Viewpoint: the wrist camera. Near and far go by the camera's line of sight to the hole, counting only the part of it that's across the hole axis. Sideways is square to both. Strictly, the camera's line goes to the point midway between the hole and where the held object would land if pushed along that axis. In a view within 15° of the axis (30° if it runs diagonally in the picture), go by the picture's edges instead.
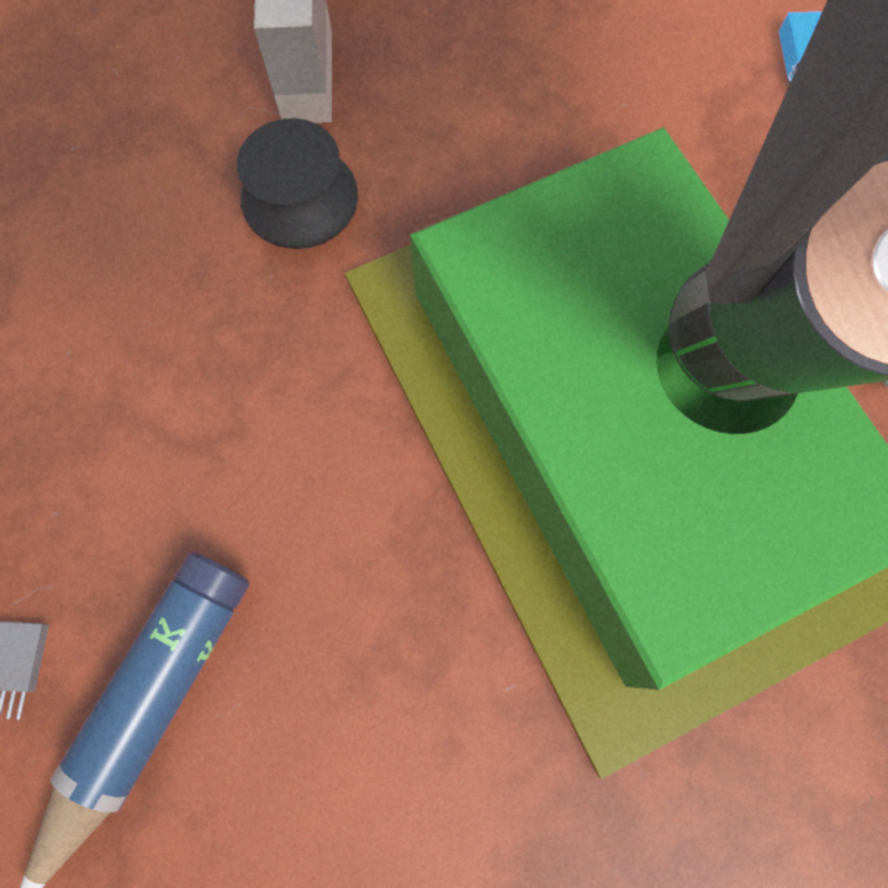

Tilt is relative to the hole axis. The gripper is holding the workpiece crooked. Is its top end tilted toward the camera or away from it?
toward
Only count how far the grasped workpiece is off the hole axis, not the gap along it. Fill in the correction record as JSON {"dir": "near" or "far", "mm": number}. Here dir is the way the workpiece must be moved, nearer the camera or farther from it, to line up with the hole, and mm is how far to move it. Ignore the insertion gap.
{"dir": "near", "mm": 5.2}
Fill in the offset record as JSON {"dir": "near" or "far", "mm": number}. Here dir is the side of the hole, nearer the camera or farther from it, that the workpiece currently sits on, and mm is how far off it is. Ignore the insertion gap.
{"dir": "far", "mm": 5.2}
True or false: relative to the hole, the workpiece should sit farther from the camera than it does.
False
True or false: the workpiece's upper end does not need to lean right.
true
